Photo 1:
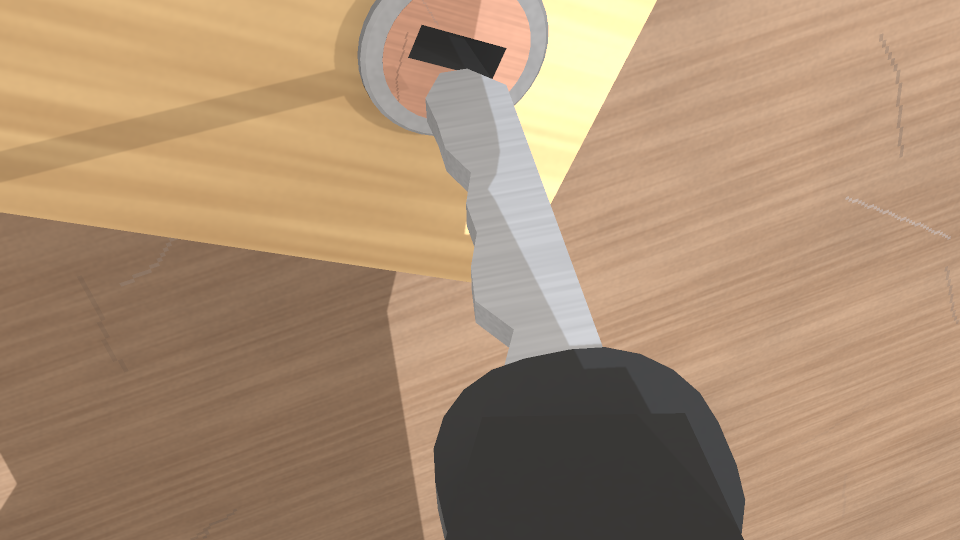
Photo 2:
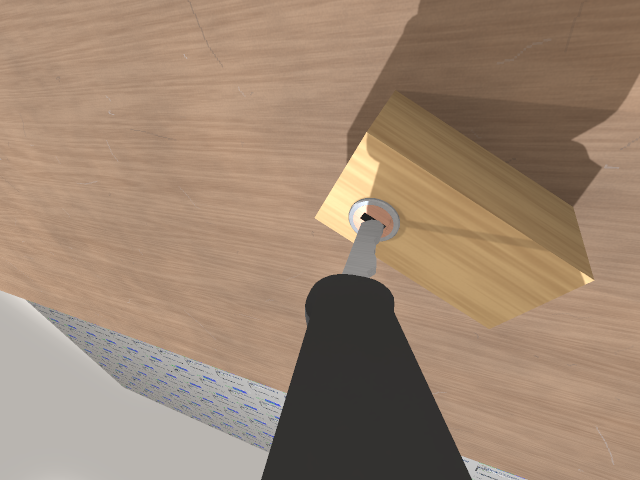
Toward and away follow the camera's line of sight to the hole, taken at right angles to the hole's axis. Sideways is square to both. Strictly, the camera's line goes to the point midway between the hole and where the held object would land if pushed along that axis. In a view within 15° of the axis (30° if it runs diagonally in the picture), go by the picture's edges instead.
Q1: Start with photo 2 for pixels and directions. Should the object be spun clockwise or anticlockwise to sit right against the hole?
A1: clockwise
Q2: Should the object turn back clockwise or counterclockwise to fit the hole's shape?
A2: clockwise
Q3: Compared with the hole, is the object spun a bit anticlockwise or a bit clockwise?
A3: anticlockwise
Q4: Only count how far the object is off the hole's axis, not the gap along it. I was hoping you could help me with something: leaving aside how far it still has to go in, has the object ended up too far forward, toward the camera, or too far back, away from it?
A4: forward
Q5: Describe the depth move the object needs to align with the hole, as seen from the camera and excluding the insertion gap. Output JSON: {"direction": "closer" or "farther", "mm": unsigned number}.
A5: {"direction": "farther", "mm": 2}
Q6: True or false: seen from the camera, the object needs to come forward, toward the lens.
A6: False
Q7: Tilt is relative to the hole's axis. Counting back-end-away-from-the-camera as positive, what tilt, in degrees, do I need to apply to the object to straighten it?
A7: 12 degrees
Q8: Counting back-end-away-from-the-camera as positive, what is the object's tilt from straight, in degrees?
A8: -12 degrees
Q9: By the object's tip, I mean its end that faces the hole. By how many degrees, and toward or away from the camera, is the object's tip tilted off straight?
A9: 12 degrees, away from the camera.
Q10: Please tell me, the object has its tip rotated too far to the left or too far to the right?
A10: Too far to the left.
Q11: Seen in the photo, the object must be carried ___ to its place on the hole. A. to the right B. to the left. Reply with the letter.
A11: B
